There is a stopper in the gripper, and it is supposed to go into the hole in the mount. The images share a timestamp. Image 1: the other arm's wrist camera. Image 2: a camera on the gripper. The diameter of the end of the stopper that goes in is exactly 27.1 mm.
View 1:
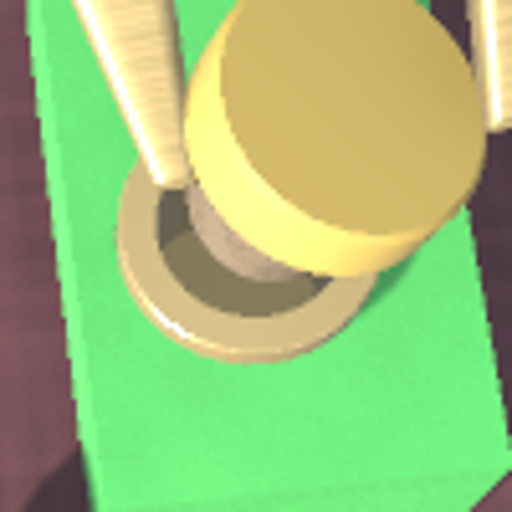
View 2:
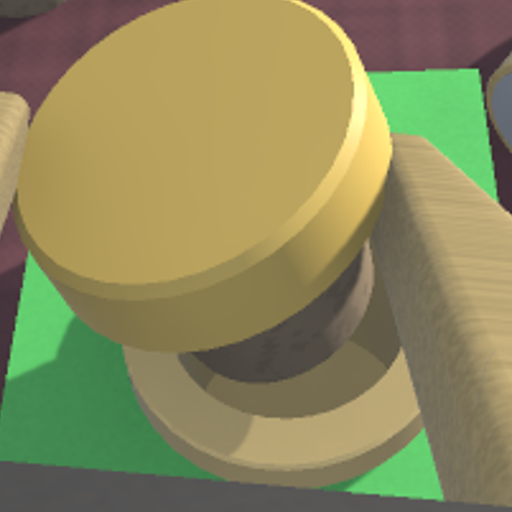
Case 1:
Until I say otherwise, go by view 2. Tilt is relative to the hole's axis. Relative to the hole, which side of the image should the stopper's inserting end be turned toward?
Left
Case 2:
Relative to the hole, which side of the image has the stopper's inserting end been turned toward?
Right
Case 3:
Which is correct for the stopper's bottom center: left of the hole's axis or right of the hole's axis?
Left
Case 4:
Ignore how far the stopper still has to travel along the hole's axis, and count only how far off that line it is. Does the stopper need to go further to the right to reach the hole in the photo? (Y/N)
Y
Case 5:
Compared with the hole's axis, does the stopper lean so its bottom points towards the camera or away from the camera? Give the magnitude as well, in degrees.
Towards, 2°
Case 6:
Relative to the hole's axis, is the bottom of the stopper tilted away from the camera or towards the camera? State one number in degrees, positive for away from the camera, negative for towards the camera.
-2
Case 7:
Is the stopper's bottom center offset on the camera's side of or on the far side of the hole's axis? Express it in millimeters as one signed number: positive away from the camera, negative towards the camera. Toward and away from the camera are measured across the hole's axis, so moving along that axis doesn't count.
-0.7
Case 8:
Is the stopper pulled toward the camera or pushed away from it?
pulled
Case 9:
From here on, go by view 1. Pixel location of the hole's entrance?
[252, 225]
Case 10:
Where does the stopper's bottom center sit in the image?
[263, 207]
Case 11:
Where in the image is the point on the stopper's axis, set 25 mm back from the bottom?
[340, 117]
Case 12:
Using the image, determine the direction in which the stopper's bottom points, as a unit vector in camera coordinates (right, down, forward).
[-0.27, 0.22, 0.94]
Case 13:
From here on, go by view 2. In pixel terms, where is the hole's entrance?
[288, 302]
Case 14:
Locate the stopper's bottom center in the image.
[276, 288]
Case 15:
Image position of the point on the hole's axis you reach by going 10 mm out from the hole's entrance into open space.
[282, 250]
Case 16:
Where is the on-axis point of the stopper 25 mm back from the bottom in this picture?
[196, 150]
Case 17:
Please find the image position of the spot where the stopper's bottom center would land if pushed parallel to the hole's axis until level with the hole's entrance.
[278, 308]
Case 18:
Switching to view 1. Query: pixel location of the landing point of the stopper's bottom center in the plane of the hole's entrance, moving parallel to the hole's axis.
[259, 220]
